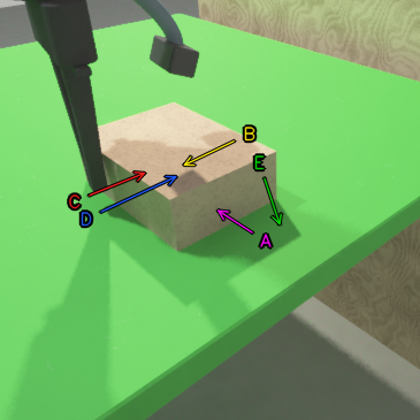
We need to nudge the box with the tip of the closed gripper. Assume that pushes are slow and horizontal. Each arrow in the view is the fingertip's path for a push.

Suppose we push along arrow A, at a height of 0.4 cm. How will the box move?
It slides along with almost no turn.
